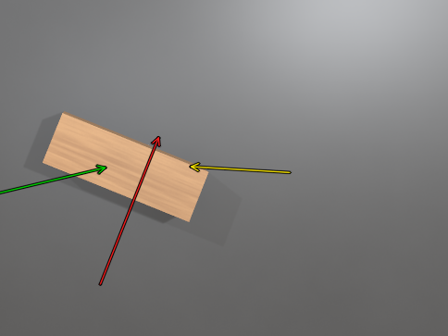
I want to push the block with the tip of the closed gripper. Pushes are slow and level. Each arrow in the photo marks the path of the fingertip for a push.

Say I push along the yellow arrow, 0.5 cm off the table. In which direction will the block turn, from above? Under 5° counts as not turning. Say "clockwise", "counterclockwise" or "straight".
straight
